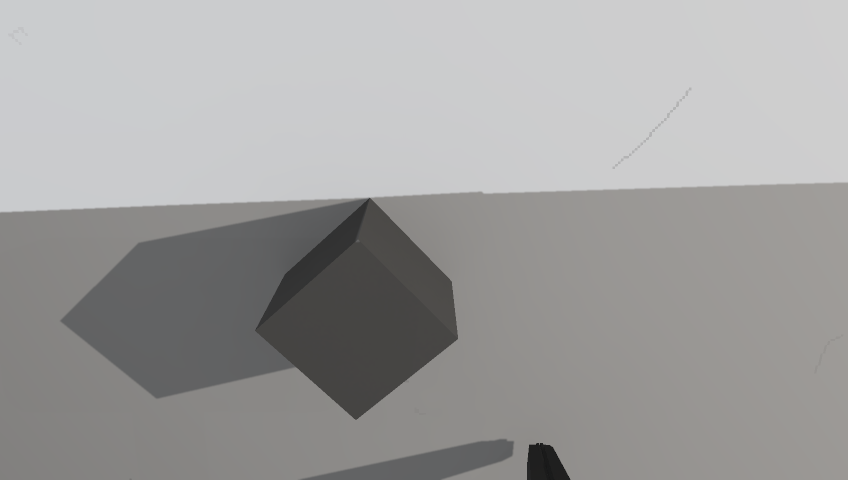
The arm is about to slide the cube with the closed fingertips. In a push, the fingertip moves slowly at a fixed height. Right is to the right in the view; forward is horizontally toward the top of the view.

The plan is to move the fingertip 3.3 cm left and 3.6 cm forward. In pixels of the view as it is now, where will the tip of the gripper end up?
[398, 317]

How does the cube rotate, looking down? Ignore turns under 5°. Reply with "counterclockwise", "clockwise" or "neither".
neither
